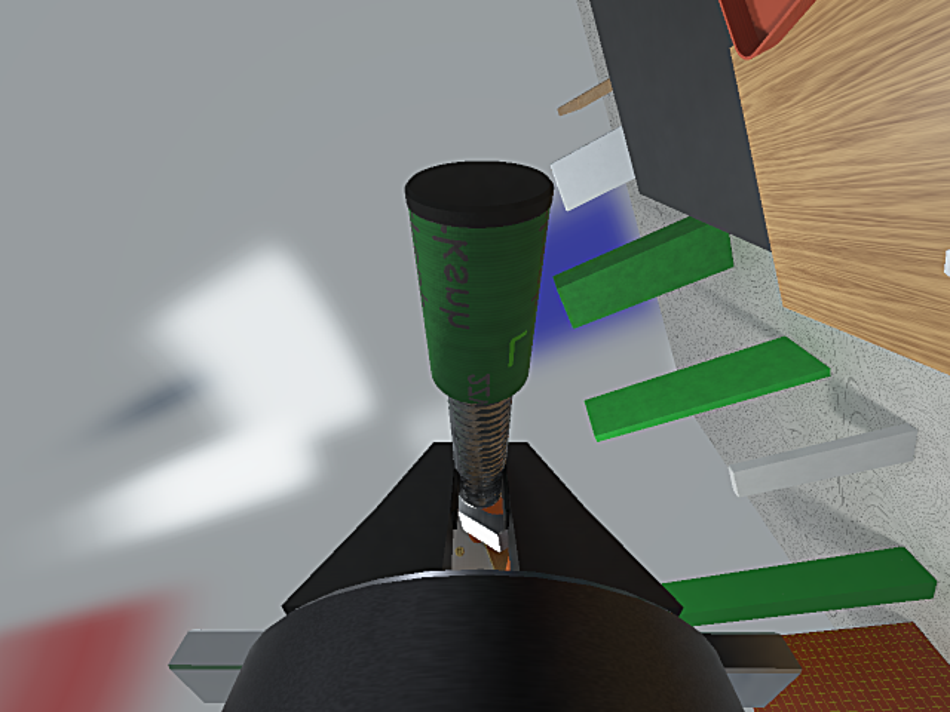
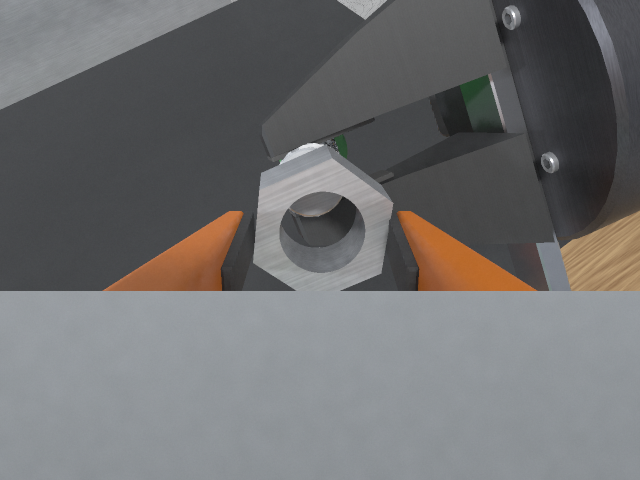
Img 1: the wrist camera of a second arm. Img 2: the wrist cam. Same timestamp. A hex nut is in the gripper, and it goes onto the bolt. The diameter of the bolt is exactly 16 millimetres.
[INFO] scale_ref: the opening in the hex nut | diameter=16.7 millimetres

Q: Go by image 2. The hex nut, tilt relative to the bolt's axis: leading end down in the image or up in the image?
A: Up

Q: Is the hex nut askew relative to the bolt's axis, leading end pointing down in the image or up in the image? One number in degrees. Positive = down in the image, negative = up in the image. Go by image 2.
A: -5

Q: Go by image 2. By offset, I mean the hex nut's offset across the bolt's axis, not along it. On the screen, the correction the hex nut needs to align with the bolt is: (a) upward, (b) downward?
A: (a) upward

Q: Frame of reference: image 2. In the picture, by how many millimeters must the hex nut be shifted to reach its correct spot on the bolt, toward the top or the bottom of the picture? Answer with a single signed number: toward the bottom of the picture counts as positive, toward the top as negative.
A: -6 mm

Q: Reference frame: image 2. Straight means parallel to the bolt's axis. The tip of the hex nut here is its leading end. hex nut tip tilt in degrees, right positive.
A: -4

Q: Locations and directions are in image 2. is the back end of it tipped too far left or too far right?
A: right
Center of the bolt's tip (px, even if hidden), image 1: [480, 486]
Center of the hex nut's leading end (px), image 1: [497, 490]
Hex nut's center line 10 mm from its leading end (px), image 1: [499, 504]
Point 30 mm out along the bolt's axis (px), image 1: [480, 523]
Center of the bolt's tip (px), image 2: [310, 183]
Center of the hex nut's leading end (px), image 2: [317, 211]
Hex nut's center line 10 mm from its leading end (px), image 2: [321, 227]
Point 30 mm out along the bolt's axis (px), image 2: [309, 214]
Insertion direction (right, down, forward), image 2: [-0.01, -0.28, 0.96]
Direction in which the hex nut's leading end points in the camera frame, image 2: [-0.07, -0.35, 0.93]
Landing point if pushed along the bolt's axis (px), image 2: [317, 207]
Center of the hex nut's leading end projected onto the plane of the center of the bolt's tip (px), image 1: [497, 484]

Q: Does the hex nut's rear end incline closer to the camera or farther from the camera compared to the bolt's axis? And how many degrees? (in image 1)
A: Closer, 2 degrees

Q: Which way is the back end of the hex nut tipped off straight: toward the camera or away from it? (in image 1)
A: The back end is tipped toward the camera.
